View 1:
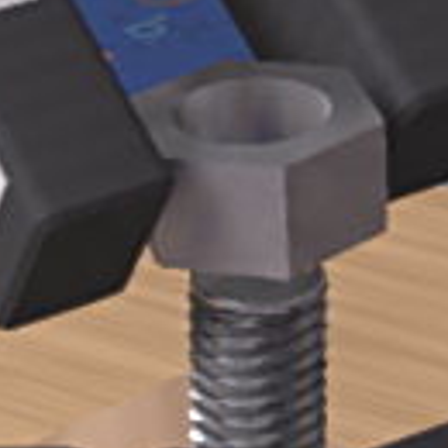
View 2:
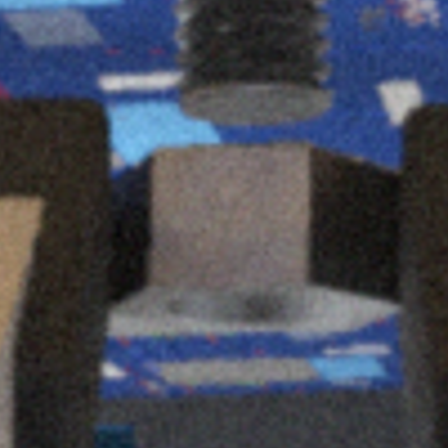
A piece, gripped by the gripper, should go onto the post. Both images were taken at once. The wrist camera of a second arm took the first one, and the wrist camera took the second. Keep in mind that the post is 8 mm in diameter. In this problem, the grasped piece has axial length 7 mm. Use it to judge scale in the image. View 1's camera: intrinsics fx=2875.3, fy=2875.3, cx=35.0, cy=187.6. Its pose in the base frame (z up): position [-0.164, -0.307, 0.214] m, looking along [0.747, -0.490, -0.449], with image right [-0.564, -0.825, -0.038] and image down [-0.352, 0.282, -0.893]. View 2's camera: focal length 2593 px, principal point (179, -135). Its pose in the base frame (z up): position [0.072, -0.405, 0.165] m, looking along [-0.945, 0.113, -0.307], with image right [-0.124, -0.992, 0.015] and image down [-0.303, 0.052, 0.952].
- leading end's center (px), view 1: (257, 222)
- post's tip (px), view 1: (257, 272)
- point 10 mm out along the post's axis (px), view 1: (257, 109)
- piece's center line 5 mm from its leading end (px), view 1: (252, 140)
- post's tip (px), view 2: (254, 110)
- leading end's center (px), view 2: (255, 172)
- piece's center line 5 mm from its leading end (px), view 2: (254, 273)
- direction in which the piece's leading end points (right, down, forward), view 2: [0.02, -0.94, 0.33]
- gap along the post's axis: 3.1 mm
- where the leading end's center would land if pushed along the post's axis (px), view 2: (254, 110)
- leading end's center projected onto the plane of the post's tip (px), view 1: (257, 272)
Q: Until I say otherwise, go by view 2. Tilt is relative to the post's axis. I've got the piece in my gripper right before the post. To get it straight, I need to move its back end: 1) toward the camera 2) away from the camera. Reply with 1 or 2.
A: 2
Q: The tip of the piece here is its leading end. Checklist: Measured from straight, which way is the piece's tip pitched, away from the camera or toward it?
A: The tip is pitched 2° away from the camera.
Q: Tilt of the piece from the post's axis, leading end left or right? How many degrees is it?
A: 2° right
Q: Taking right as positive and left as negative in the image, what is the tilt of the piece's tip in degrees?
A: 2°
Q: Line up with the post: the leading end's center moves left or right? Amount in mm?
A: 0.0 mm
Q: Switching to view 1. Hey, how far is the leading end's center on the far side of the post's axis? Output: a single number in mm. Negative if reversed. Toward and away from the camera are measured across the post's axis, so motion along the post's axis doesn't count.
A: 0.0
